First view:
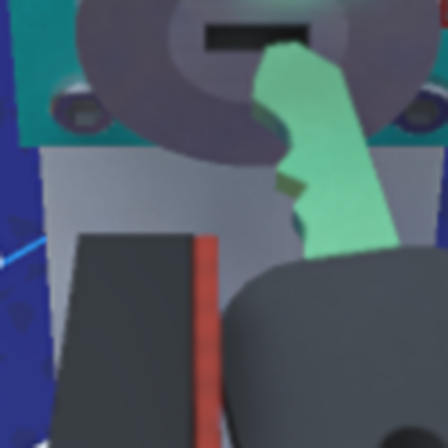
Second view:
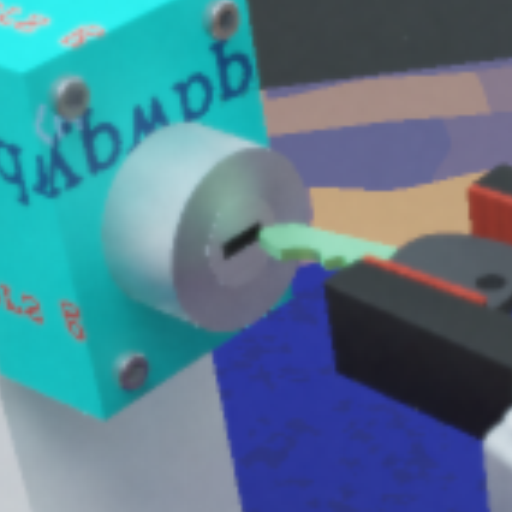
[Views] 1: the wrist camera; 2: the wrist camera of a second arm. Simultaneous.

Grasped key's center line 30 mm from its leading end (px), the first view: [391, 405]
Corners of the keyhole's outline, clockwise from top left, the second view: [221, 244], [259, 220], [262, 237], [224, 261]
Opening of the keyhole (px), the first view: [257, 37]
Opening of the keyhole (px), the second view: [242, 240]
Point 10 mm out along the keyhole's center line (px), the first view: [261, 138]
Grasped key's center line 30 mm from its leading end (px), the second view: [460, 284]

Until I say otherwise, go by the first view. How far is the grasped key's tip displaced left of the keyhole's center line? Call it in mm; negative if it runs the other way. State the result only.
-1.6
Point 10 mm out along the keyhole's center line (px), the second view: [297, 261]

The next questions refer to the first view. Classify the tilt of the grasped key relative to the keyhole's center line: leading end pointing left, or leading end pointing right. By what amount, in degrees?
Left, 10 degrees

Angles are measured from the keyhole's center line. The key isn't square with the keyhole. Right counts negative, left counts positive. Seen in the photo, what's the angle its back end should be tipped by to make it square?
10°
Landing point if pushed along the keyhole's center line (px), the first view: [280, 31]
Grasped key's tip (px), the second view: [263, 236]
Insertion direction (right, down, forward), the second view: [-0.83, -0.33, 0.44]
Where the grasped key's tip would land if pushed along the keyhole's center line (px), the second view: [249, 231]
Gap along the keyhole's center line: 2.5 mm
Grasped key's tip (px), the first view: [281, 54]

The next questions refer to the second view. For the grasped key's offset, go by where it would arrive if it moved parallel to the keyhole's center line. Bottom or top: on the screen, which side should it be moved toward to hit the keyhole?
bottom

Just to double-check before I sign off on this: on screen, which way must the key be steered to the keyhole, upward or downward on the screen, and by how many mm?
Downward, 1.5 mm

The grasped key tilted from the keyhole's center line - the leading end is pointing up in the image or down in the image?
Down

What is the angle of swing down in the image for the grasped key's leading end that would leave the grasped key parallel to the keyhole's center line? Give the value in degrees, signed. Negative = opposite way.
-6
